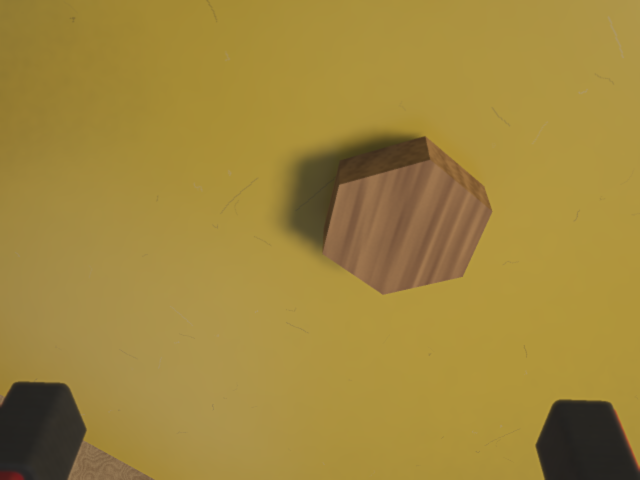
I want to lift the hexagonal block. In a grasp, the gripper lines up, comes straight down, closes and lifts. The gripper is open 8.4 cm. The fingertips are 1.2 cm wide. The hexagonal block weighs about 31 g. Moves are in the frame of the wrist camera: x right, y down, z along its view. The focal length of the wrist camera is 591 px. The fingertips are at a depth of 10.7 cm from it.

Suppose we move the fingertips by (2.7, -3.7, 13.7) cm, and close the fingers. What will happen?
It's held firmly, and lifts cleanly.

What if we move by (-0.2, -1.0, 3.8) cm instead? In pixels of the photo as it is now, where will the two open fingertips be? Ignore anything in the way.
(135, 324) and (477, 334)

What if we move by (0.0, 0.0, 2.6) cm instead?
(125, 375) and (499, 387)

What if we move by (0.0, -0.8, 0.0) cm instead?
(81, 364) and (544, 379)

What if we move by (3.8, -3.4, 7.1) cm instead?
(301, 229) and (580, 236)

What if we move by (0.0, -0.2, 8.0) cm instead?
(182, 328) and (446, 336)
